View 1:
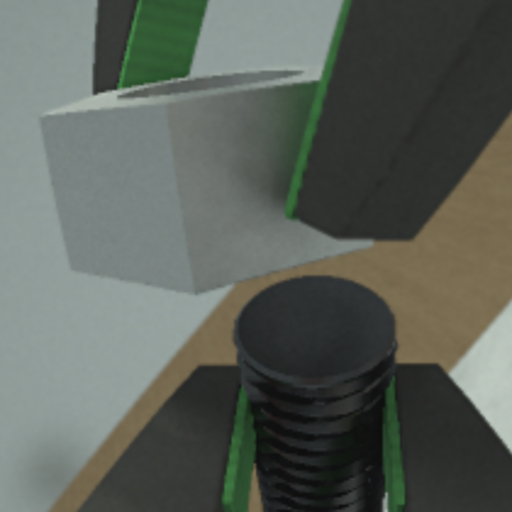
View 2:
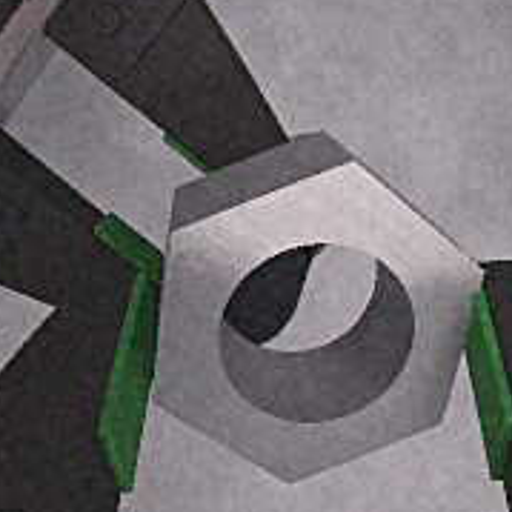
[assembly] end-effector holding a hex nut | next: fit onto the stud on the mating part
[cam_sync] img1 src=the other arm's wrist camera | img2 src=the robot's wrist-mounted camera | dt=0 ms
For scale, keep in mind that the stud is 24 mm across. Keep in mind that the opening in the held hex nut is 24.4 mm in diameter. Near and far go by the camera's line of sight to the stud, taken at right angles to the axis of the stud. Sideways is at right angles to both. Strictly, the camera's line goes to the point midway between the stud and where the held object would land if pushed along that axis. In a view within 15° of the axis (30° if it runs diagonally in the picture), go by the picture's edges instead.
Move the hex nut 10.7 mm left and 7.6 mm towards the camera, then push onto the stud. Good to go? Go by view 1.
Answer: No. That move goes the wrong way. Swing the hex nut's tail end 15 deg towards the camera, pivoting on its leading end. Shift the hex nut 10.7 mm right and 7.6 mm towards the camera. Then guide it straight on.

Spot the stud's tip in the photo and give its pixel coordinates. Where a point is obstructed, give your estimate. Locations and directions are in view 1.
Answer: (314, 321)

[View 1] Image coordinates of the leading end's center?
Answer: (228, 229)

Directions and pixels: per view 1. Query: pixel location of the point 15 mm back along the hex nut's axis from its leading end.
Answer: (214, 122)

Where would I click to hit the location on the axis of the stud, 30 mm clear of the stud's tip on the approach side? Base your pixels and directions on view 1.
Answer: (307, 121)

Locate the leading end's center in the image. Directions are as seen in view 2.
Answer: (295, 277)

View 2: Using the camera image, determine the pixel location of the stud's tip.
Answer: (229, 286)

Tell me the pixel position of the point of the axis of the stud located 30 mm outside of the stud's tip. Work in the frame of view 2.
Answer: (186, 349)

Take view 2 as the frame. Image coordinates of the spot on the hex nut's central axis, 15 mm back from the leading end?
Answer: (311, 319)

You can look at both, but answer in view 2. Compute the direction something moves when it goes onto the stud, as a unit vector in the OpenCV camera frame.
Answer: [0.04, -0.23, 0.97]

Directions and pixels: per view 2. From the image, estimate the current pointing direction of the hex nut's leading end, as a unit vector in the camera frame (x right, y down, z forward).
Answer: [-0.19, -0.34, 0.92]

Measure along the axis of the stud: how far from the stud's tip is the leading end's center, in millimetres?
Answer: 11.6 mm

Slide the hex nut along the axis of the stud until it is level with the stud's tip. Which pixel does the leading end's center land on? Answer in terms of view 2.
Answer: (302, 259)

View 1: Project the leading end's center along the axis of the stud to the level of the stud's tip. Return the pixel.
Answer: (237, 295)
